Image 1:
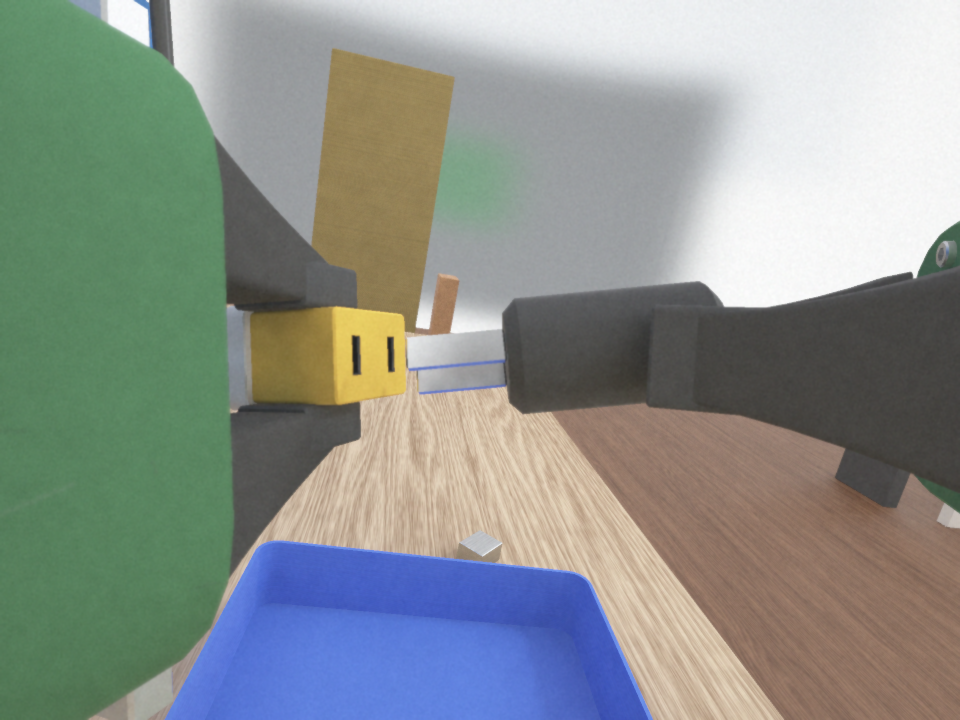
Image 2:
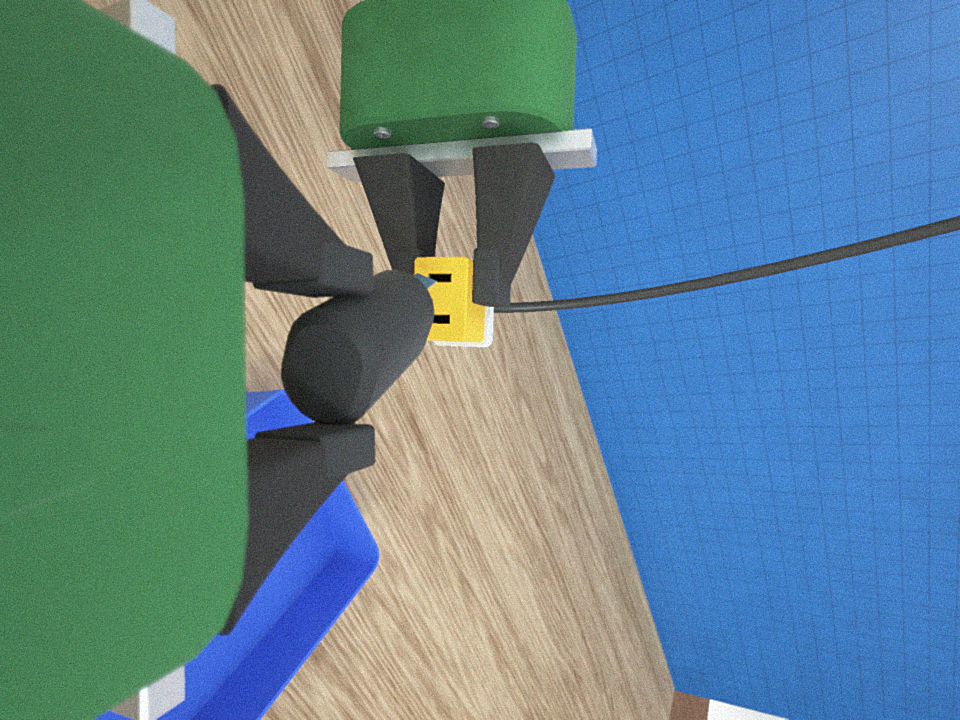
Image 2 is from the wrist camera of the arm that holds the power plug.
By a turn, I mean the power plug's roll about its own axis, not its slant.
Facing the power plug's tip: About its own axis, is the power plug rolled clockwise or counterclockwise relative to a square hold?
counterclockwise
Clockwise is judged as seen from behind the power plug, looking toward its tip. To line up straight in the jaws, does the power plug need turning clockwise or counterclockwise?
counterclockwise
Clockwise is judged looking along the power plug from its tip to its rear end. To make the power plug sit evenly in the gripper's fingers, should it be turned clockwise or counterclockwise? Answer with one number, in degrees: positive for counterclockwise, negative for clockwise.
-27
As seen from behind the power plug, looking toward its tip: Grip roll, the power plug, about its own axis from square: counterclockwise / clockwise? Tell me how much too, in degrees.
clockwise, 27°
